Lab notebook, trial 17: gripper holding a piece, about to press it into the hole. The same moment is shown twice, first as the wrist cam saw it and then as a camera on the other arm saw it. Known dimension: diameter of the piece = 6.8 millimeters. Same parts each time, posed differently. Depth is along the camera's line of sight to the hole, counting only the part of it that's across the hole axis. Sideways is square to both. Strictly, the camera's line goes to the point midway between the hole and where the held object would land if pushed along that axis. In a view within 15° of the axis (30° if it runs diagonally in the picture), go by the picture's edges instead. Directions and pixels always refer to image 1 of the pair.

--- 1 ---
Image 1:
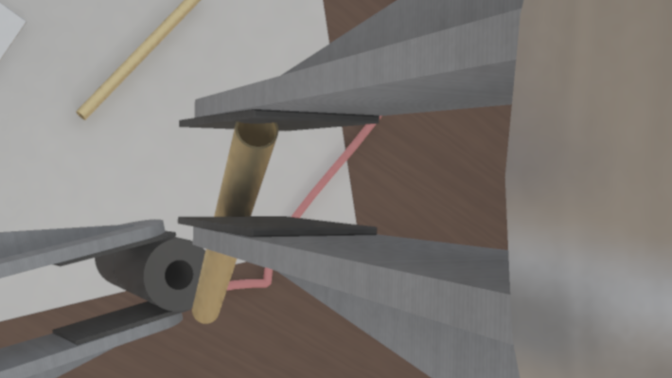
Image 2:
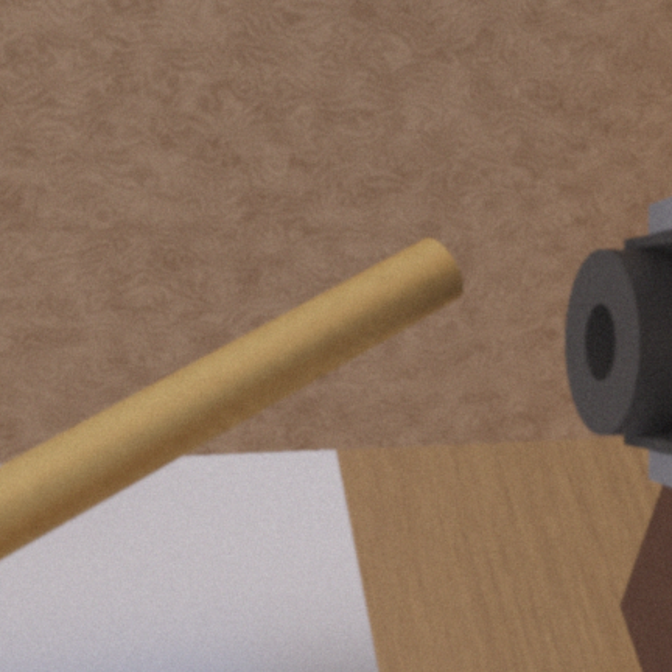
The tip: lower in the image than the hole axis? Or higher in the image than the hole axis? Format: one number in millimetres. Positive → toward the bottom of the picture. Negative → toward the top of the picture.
6.1
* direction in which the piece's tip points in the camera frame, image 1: [-0.16, 0.40, 0.90]

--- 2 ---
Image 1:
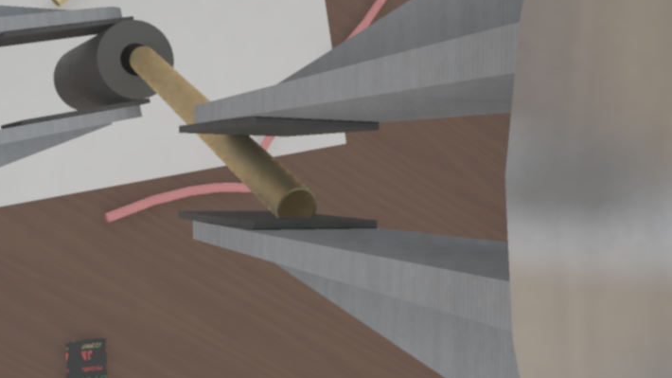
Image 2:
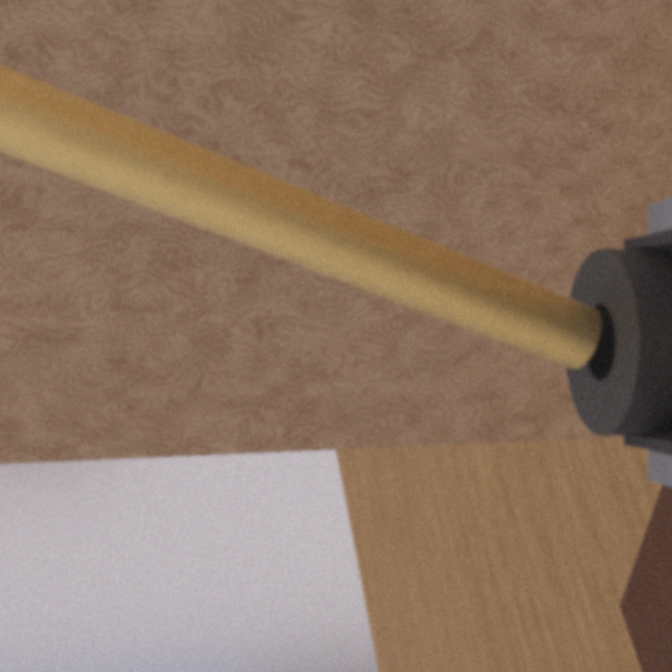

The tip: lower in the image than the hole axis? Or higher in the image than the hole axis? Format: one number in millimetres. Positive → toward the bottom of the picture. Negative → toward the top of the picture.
0.7
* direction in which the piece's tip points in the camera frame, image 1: [-0.38, -0.37, 0.85]
